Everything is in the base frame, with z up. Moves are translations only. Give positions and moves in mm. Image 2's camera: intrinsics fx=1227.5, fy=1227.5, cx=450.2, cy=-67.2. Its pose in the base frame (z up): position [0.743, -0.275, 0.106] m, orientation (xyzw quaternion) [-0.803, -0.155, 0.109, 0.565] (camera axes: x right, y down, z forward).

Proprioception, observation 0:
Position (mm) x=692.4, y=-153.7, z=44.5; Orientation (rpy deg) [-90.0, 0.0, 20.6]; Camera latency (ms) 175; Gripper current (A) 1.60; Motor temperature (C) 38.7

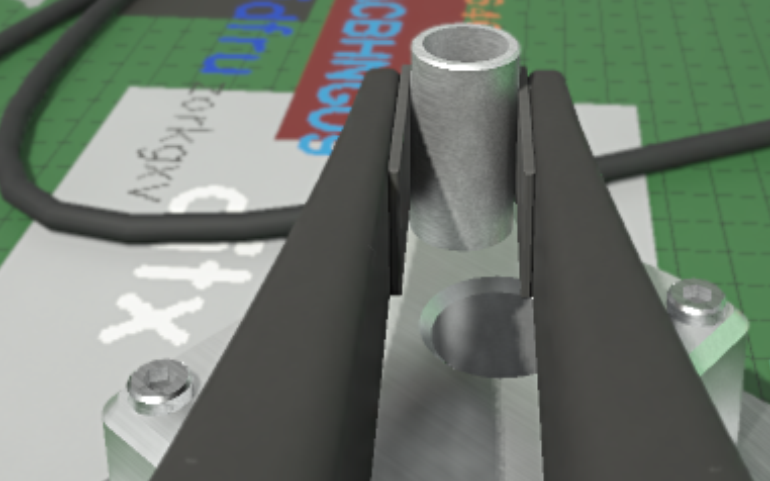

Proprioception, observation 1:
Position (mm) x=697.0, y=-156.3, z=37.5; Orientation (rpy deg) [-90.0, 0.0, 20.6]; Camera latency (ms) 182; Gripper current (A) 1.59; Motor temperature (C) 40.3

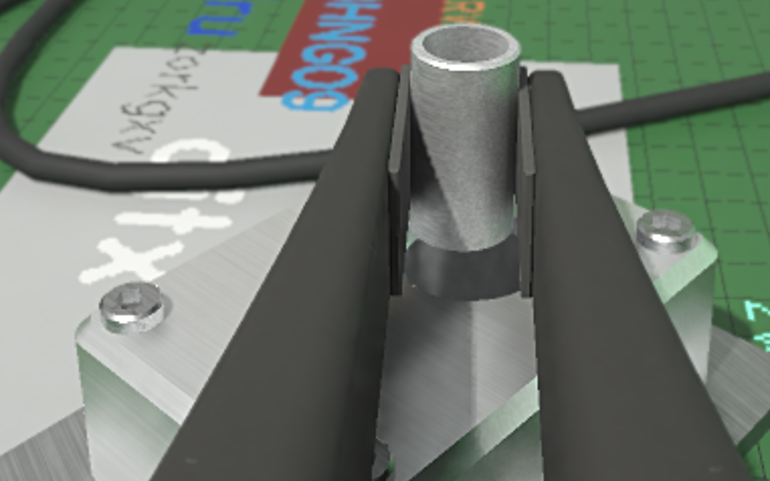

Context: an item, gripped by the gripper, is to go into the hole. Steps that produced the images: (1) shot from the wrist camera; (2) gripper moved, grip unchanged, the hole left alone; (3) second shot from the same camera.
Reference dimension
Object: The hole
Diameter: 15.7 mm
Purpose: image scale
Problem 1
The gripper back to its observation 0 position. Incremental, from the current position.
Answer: x=-4.6, y=2.6, z=7.0
